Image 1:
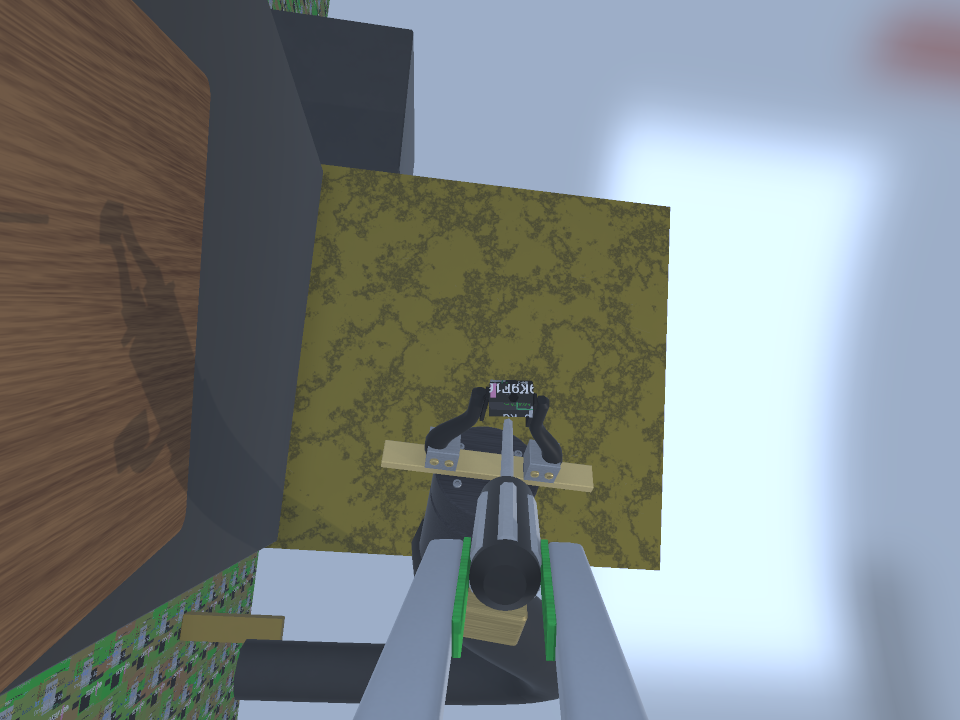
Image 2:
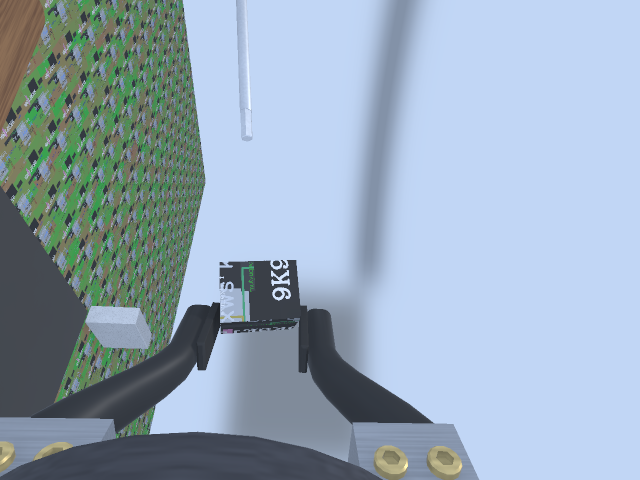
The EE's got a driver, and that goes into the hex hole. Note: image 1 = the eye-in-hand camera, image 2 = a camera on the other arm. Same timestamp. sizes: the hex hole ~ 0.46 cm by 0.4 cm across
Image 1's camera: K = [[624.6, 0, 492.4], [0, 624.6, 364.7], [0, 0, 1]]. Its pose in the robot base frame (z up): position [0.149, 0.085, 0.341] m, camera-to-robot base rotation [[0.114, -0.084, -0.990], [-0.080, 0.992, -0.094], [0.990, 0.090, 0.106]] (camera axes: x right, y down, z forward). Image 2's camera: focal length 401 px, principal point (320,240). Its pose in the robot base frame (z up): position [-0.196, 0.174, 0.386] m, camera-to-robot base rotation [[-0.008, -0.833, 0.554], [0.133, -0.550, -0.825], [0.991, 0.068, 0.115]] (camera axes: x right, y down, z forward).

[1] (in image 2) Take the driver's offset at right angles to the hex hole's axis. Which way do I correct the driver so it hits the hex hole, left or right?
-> right
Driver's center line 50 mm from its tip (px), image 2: (242,17)
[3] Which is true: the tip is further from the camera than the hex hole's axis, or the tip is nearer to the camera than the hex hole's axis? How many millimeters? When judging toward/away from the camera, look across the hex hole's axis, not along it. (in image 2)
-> Nearer, 4.3 mm
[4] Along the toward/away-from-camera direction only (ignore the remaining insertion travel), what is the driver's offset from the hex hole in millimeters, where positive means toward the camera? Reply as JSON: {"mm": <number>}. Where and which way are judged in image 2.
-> {"mm": 4.3}
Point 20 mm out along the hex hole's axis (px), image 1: (513,404)
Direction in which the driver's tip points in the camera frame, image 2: [0.09, 0.95, -0.31]
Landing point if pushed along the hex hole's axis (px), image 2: (253,267)
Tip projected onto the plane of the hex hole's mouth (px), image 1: (508,406)
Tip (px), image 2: (246,138)
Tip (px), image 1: (508,422)
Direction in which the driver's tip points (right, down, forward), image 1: [0.03, -0.16, 0.99]
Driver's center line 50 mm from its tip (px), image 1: (507,461)
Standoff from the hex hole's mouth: 43.3 mm
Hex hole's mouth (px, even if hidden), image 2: (259,271)
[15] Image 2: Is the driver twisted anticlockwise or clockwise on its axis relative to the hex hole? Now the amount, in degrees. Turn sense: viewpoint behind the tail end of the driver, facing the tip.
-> Hard to tell from this view: somewhere between 11° anticlockwise and 40° anticlockwise. I'd look again from closer, or from another side.
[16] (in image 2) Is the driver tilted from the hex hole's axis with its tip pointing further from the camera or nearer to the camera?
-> Further
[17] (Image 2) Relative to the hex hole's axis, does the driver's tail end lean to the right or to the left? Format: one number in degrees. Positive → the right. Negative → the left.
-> 0
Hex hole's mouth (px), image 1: (513,397)
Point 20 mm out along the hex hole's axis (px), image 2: (256,209)
